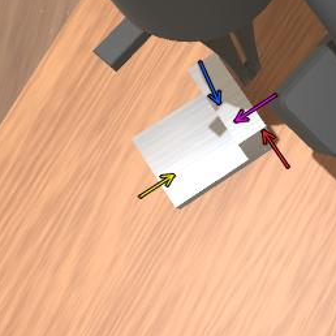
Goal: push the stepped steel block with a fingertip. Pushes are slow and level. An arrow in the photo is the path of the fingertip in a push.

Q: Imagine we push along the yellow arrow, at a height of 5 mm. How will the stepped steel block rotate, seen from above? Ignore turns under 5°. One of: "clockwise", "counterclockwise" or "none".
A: none
